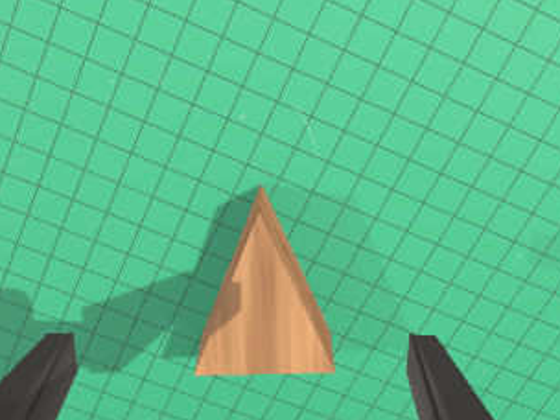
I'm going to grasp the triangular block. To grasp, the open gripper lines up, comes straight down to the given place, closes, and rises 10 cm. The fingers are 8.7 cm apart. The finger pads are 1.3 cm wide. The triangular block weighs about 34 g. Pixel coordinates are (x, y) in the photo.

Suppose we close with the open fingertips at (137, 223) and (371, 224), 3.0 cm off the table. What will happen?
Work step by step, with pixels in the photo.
Way in: clear.
Between the pads: nothing. They close 0.5 cm short of it.
Answer: The fingers miss it, and close on air.
